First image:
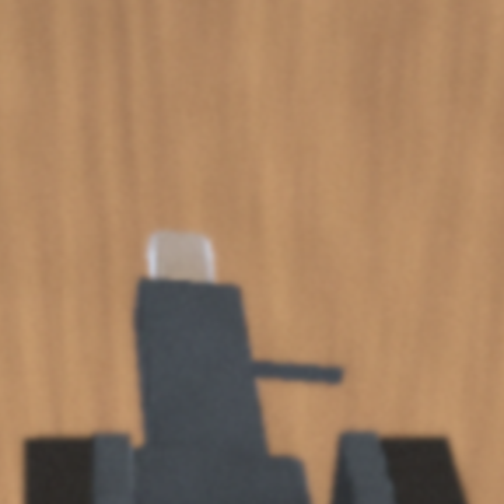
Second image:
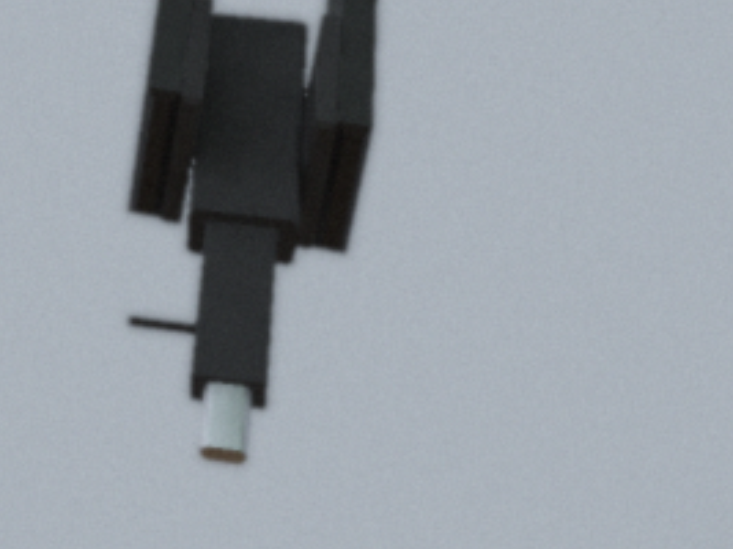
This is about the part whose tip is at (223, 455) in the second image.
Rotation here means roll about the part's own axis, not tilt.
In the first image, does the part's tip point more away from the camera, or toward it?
Away
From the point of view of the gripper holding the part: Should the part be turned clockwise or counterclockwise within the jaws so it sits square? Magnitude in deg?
Counterclockwise, 5°
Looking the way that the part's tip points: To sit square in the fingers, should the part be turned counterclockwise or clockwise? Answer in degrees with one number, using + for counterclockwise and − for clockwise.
5
